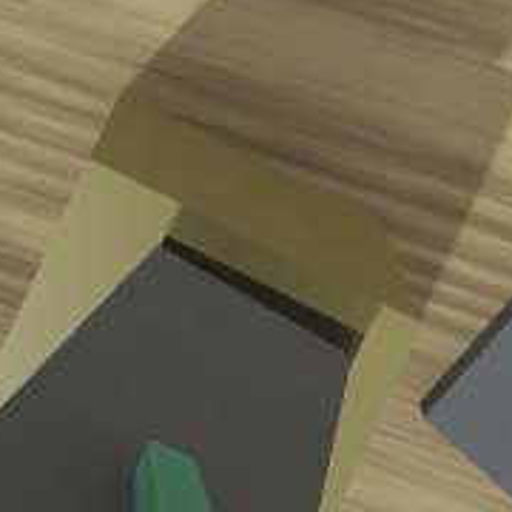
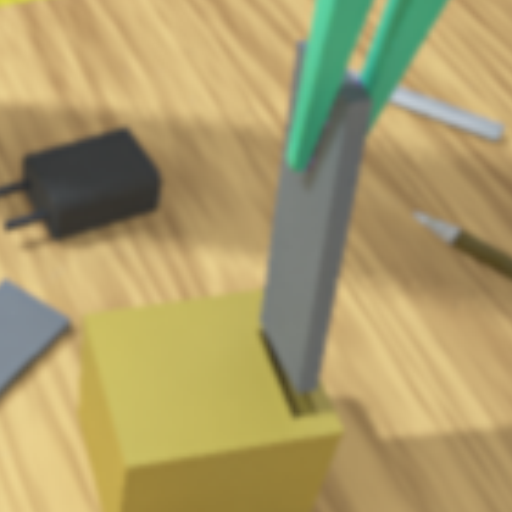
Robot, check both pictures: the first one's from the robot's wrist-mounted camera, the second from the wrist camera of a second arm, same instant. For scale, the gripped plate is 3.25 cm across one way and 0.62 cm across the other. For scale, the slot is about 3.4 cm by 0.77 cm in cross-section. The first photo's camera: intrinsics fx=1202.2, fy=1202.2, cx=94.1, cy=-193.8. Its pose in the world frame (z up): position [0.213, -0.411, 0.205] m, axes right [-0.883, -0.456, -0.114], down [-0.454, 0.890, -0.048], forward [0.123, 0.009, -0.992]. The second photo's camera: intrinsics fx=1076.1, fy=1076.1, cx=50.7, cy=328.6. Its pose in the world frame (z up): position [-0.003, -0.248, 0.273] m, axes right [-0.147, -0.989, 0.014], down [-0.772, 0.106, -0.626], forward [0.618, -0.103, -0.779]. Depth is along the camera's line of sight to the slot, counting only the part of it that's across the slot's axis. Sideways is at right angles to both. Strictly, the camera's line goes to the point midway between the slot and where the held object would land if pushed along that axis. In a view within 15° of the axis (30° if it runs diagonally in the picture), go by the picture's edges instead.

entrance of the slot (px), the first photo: (254, 306)
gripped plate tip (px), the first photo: (244, 317)
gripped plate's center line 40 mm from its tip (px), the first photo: (192, 413)
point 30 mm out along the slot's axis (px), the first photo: (258, 389)
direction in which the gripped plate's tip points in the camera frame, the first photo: [0.27, 0.12, 0.95]
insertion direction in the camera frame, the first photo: [0.11, 0.05, 0.99]
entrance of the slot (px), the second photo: (286, 370)
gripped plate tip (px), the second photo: (287, 354)
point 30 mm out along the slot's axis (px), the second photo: (306, 307)
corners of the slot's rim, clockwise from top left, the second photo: (256, 329), (280, 326), (317, 414), (292, 418)
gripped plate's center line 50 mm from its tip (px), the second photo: (309, 218)
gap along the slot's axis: 6 mm
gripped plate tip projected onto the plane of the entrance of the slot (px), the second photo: (283, 366)
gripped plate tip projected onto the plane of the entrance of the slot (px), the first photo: (243, 303)
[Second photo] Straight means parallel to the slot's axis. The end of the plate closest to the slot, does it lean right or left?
It leans right.
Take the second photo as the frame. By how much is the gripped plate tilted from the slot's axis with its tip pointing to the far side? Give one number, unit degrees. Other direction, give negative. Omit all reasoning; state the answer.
-9
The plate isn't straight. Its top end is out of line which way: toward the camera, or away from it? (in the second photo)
away
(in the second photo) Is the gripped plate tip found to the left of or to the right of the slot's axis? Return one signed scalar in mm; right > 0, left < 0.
-1
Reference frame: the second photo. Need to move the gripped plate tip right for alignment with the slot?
yes
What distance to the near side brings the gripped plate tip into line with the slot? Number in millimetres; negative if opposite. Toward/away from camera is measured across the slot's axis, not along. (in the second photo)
1
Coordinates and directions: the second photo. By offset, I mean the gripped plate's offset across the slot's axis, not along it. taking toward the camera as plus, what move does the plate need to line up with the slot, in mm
+1 mm
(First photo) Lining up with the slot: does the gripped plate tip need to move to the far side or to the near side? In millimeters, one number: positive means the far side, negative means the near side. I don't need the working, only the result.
1
